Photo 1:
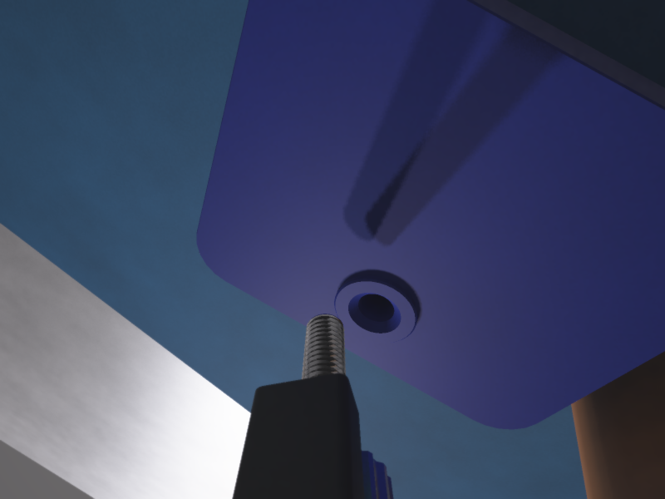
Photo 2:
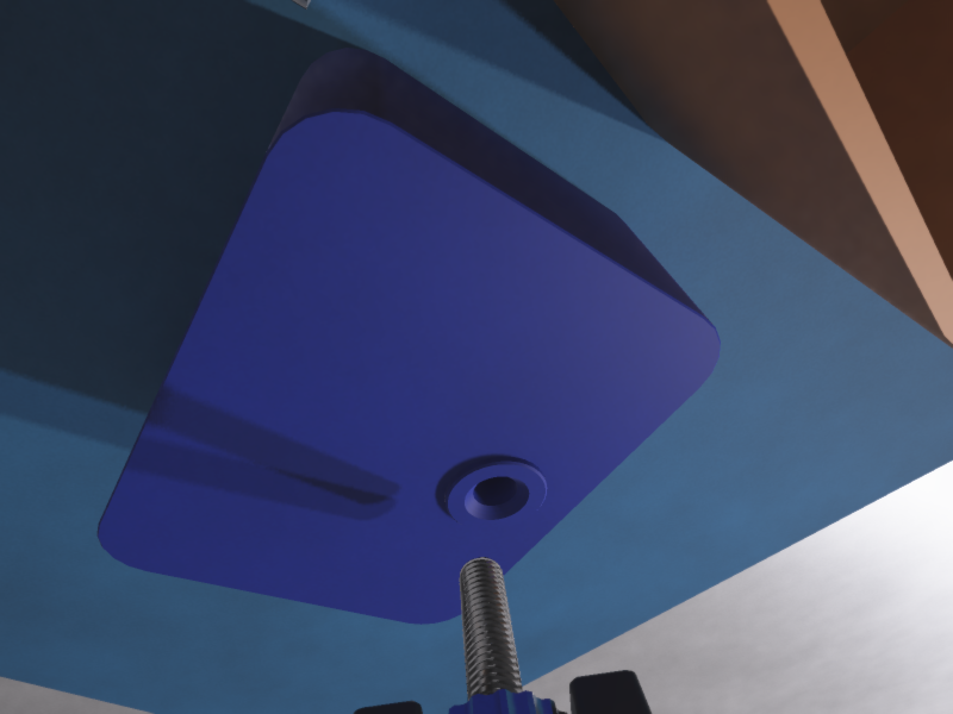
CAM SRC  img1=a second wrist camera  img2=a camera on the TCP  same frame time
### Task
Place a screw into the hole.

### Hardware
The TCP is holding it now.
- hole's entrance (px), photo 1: (374, 313)
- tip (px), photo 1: (325, 327)
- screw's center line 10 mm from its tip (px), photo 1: (324, 362)
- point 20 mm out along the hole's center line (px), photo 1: (349, 384)
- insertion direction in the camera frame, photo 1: [0.31, -0.55, 0.77]
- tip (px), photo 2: (480, 574)
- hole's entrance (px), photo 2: (497, 498)
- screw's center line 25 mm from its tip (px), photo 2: (495, 693)
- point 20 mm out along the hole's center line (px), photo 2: (518, 597)
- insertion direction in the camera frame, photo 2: [-0.14, -0.59, 0.79]
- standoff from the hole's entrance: 10 mm
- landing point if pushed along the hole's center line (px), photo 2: (472, 526)
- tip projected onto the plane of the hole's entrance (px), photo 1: (340, 295)
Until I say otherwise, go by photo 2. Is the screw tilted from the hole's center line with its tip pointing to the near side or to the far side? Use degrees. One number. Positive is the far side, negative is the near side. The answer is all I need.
19
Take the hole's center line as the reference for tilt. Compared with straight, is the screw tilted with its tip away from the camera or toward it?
It's tilted with its tip away from the camera.
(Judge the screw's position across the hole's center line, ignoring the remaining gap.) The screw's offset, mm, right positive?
-6 mm
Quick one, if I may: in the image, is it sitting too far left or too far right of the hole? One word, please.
left
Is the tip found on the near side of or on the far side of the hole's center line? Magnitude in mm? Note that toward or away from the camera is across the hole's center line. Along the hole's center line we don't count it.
far side, 7 mm
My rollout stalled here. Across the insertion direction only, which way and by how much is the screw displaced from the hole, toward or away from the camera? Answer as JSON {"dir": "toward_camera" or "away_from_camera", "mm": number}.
{"dir": "away_from_camera", "mm": 7}
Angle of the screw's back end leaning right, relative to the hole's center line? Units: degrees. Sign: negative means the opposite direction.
-1
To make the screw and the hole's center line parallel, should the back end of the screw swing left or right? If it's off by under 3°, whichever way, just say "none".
none
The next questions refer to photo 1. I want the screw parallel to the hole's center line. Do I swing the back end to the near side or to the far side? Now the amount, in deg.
far side, 12°
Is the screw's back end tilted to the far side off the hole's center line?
no
